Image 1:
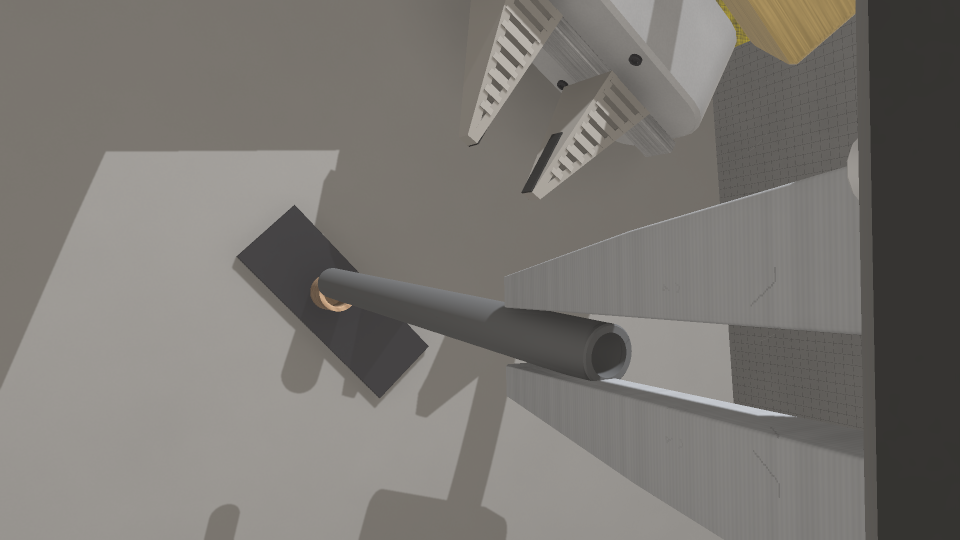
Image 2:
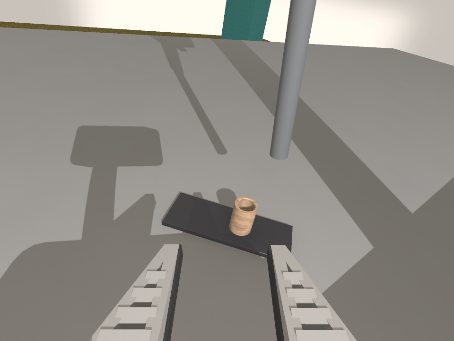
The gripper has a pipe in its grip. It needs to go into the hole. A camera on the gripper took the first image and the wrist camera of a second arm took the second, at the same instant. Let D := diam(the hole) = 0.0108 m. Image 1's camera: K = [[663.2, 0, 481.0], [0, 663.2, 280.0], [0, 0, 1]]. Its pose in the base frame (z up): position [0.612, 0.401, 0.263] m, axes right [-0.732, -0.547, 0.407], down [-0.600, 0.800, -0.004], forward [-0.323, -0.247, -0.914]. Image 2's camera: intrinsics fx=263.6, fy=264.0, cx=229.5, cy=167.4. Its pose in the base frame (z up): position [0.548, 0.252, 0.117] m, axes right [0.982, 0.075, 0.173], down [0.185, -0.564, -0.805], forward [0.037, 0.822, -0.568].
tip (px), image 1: (332, 283)
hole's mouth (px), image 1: (338, 292)
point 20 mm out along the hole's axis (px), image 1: (350, 293)
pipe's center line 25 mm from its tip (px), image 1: (359, 290)
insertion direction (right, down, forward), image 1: [-0.41, 0.00, 0.91]
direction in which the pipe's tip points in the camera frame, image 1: [-0.51, -0.08, 0.86]
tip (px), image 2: (278, 154)
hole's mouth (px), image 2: (246, 204)
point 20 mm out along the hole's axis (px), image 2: (253, 178)
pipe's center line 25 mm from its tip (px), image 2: (285, 110)
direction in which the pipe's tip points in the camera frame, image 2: [-0.03, 0.82, 0.57]
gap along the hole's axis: 36 mm
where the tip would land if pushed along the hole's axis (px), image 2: (262, 204)
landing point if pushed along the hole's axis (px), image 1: (312, 283)

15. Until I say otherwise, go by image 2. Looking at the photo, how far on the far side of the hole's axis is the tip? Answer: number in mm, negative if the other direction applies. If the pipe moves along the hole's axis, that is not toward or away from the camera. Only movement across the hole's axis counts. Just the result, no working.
5

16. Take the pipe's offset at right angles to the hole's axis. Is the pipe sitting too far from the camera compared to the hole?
Yes

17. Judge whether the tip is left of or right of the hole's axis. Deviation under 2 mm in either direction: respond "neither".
right

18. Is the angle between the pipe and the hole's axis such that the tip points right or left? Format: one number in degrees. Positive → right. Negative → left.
8

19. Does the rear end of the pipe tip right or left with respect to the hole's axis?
left

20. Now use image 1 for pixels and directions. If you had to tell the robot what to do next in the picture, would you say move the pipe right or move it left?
I'd say move it right.

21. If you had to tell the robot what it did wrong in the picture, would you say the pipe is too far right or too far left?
I'd say it's too far left.
